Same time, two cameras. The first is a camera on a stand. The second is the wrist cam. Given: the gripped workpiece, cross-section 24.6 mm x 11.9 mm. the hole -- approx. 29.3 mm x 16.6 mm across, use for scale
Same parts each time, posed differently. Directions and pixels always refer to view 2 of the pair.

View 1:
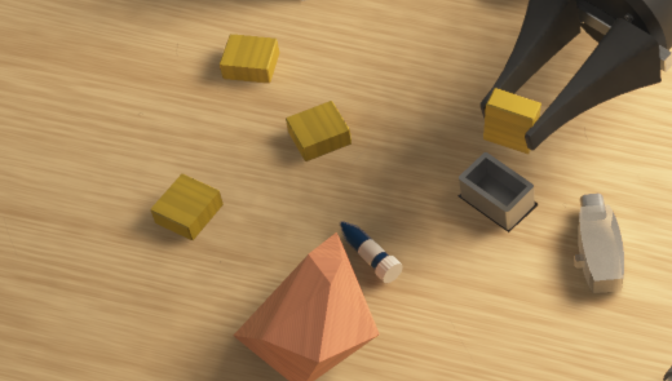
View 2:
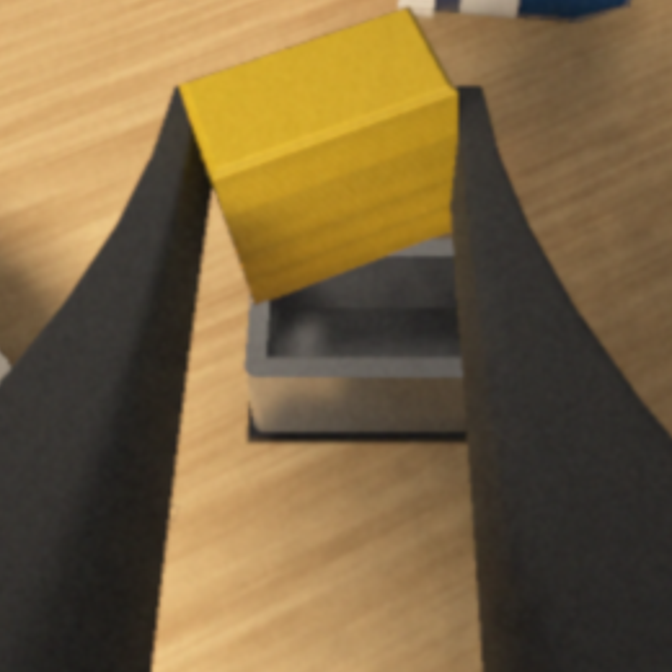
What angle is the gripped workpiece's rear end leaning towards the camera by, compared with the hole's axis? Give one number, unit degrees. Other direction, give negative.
5
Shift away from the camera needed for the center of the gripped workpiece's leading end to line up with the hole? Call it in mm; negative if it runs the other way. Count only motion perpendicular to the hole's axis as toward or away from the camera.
8.4
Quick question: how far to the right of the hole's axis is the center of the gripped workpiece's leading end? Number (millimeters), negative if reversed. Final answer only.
-4.0
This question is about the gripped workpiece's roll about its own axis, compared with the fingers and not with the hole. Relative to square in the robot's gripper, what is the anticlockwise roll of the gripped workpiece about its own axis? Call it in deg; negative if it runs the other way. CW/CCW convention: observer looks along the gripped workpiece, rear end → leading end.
21

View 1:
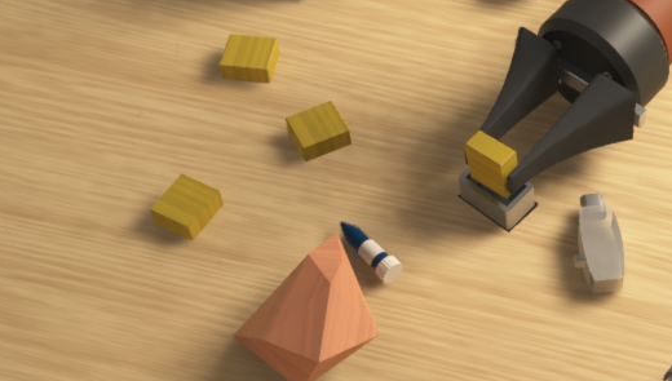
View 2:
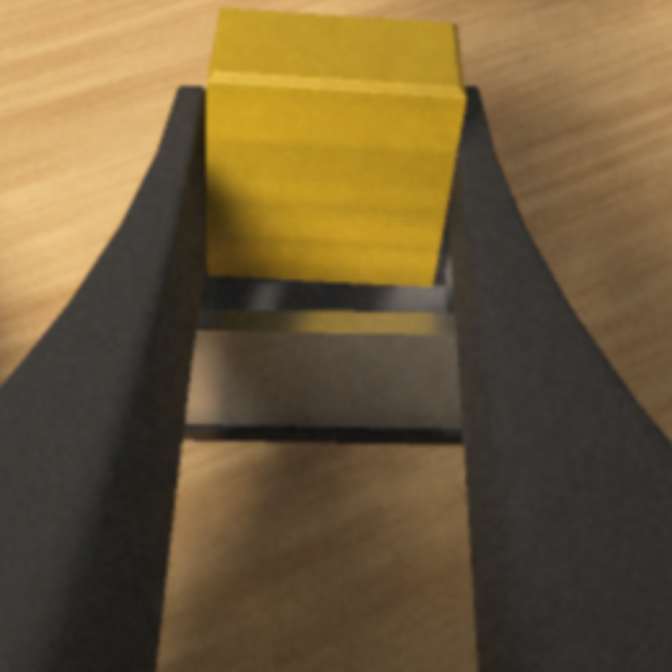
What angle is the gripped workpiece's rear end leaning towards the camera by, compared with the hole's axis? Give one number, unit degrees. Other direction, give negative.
0
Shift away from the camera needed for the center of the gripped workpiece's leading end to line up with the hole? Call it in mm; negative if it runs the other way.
-0.3
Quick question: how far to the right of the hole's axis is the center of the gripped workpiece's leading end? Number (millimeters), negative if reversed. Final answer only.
-0.4
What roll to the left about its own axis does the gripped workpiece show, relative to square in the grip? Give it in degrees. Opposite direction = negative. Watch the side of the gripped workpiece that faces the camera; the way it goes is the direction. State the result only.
0

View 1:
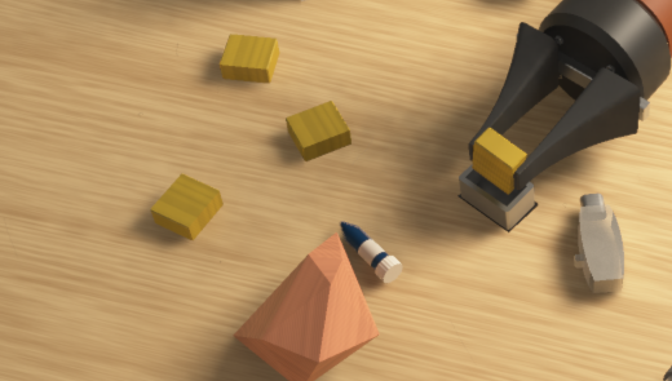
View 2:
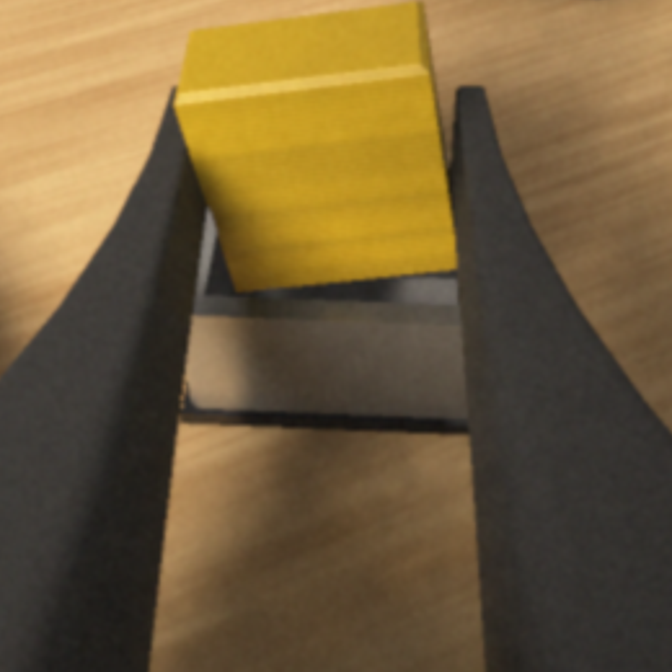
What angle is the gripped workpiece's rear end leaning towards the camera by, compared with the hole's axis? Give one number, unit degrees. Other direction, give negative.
-1
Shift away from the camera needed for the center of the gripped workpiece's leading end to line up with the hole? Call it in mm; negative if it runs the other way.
2.6
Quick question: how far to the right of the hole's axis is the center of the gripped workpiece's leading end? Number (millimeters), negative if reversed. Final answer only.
1.1
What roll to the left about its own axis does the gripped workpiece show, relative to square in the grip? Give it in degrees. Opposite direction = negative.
0
